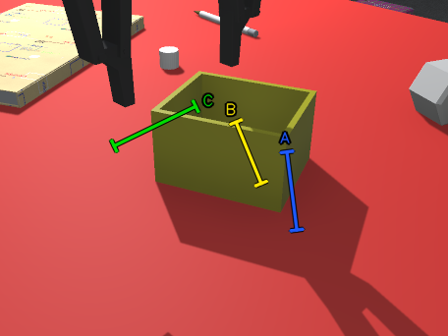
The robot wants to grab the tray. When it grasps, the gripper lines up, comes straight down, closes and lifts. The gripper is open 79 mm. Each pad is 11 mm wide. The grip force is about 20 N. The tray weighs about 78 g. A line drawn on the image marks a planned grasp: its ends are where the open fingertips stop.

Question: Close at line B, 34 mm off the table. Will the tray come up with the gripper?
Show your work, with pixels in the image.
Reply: Open fingertips: (235, 122) and (261, 183)
Way in: clear.
The fingers overlap it by 21 mm from their tips.
Width at the pads: 10 mm
Once gripped, the pads press on it head-on.
Weight: about 78 g
Center of mass: (236, 142), 43 mm horizontally from the middle of where it's gripped
The pads can hold that.
Answer: Yes.
